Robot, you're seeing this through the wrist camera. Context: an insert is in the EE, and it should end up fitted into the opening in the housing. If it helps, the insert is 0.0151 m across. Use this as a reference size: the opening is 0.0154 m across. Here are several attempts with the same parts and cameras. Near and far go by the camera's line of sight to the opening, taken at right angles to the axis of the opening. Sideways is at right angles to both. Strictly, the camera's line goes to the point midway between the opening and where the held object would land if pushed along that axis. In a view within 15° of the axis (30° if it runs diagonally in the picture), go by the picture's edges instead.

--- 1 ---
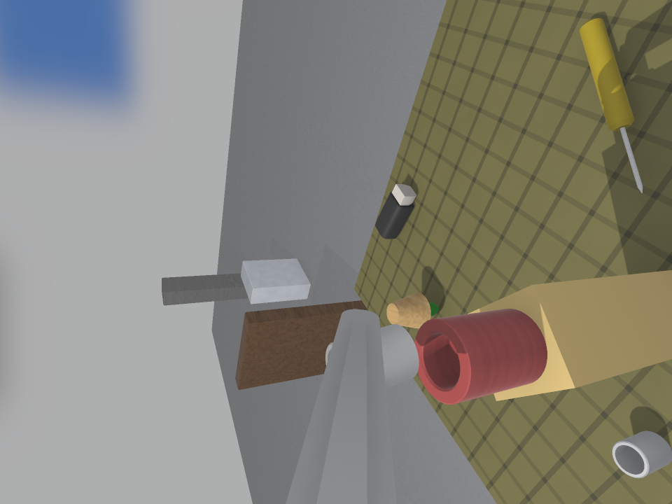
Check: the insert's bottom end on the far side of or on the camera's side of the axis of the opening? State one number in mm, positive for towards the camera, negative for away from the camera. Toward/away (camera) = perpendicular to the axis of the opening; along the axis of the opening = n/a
-0.9
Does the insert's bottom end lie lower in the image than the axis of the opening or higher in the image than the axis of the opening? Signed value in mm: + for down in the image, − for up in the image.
-4.5
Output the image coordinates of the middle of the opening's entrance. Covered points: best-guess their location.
[438, 361]
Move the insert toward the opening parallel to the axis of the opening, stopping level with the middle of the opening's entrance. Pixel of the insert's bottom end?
[433, 345]

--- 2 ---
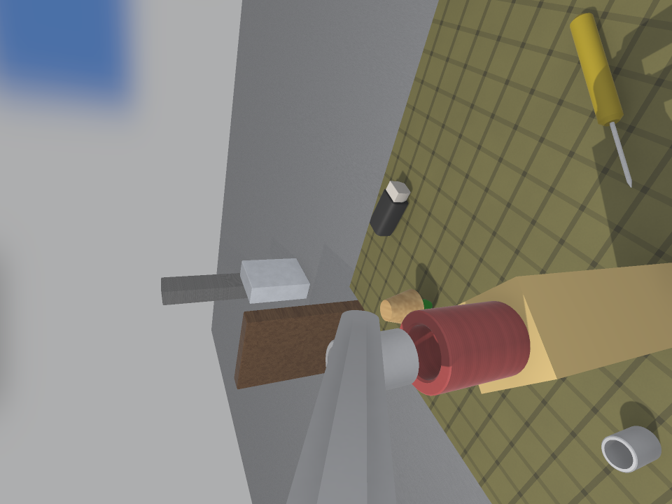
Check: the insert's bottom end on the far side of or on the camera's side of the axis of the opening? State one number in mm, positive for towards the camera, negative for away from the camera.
0.0
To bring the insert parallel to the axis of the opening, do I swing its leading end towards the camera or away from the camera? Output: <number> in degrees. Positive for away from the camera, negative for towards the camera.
1
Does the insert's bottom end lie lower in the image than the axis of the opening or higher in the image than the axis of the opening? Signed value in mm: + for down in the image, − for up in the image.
0.0
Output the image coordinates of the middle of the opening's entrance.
[421, 352]
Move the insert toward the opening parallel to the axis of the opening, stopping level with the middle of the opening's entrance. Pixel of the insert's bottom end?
[421, 352]

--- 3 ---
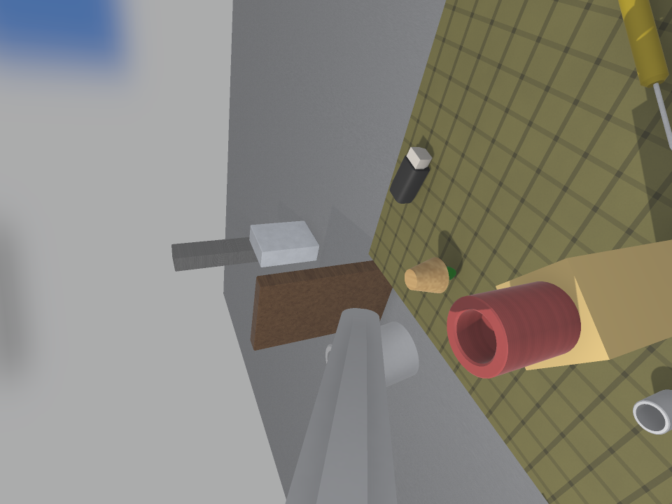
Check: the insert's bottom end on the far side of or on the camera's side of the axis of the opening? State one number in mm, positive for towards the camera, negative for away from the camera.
-3.7
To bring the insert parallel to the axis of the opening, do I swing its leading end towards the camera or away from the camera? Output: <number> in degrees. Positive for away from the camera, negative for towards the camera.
5
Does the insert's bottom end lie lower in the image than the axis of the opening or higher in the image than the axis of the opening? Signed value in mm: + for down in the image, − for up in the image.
-1.9
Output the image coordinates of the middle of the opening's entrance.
[473, 337]
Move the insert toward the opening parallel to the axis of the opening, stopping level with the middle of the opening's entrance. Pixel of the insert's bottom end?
[463, 332]

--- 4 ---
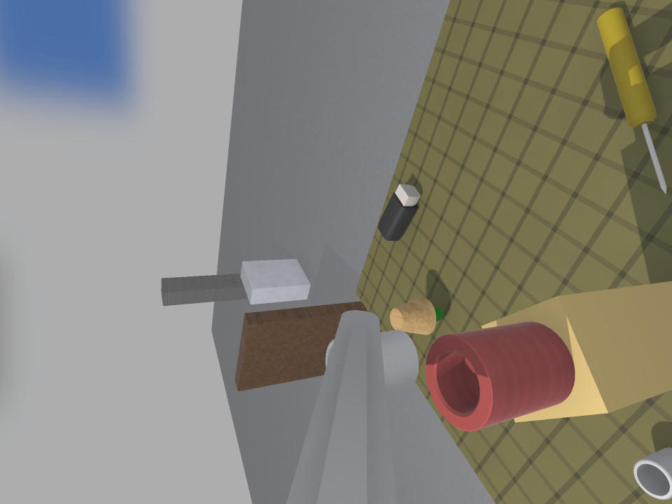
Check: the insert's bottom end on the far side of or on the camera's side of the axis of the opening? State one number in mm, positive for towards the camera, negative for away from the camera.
-11.1
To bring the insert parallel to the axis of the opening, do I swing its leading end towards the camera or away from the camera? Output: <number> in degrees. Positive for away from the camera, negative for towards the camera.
0
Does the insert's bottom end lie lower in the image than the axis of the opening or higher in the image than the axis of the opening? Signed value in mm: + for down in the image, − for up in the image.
-8.7
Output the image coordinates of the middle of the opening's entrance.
[454, 382]
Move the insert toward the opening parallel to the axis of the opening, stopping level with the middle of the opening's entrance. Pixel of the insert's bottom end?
[420, 354]

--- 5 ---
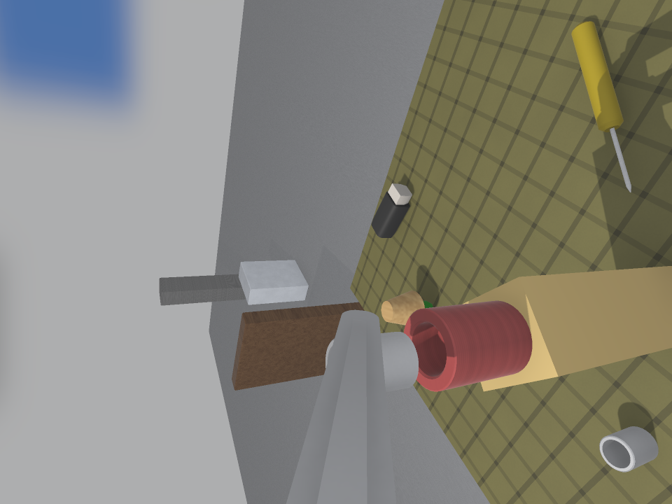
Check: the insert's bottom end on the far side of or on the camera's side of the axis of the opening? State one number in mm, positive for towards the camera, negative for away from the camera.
1.2
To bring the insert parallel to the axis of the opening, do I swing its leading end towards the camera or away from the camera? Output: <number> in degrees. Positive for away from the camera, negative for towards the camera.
-1
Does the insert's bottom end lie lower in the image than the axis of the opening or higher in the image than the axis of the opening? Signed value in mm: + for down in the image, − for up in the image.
1.5
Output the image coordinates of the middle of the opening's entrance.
[426, 349]
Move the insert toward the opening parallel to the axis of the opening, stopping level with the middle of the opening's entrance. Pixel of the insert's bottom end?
[430, 354]

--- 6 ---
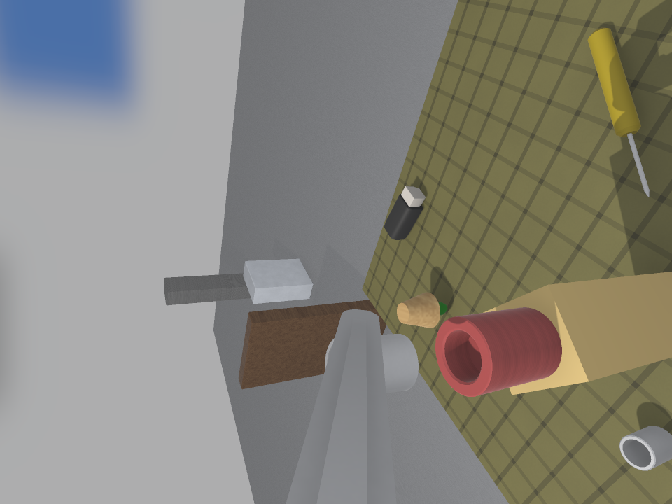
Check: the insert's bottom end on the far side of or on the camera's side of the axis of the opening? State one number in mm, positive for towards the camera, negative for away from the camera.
1.0
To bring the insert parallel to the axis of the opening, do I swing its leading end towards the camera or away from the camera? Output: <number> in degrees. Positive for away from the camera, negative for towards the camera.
-3
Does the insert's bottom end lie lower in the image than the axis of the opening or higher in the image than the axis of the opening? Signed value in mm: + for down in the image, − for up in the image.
-1.6
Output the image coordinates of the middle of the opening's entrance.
[460, 356]
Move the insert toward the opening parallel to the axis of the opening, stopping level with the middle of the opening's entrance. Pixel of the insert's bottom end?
[461, 350]

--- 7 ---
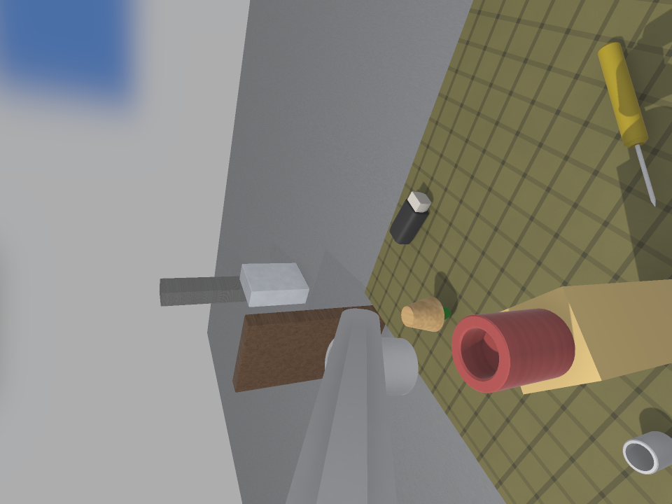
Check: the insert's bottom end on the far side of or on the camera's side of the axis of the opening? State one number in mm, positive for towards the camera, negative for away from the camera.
0.0
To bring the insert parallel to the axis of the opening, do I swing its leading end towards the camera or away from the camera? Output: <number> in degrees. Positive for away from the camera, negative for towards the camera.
-5
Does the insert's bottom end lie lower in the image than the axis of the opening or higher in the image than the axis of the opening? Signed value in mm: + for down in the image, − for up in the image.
0.0
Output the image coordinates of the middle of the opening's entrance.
[477, 353]
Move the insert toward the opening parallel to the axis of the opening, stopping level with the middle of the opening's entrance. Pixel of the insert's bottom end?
[477, 353]

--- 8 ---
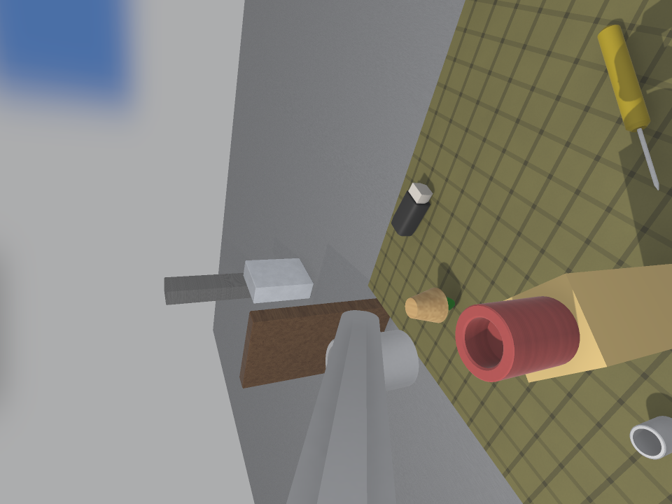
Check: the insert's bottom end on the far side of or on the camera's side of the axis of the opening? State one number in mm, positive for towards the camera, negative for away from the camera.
0.0
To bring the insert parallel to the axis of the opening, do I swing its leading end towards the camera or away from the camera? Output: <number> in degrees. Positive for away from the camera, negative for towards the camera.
0
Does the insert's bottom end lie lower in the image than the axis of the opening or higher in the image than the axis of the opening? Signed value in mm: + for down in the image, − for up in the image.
0.0
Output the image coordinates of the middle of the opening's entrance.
[481, 342]
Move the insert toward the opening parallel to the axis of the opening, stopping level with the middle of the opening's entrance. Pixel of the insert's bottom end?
[481, 342]
